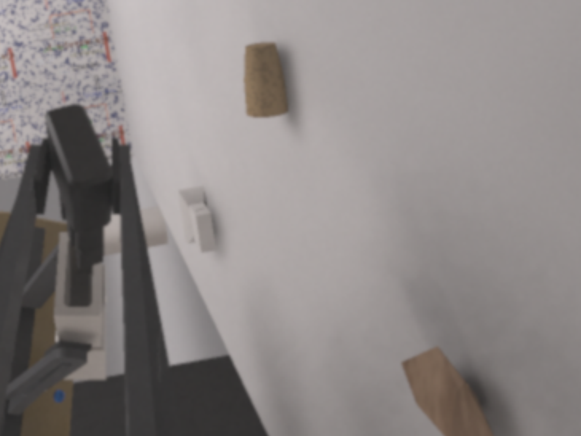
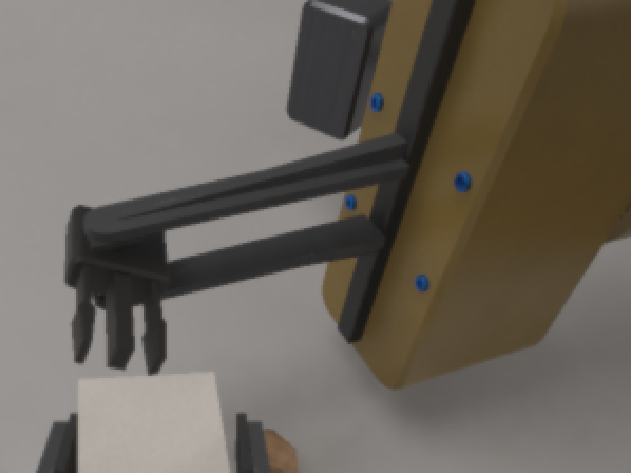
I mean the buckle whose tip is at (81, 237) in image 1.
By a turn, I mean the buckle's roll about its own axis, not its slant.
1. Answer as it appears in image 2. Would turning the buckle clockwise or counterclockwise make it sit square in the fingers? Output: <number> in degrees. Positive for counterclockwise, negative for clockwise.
19.8
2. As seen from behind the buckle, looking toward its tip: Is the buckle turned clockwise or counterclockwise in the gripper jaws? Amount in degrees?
Counterclockwise, 19.8°
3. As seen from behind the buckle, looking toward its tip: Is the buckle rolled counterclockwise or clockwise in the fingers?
Counterclockwise
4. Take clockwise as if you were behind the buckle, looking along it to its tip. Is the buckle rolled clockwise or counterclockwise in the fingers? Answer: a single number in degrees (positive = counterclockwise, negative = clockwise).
19.8
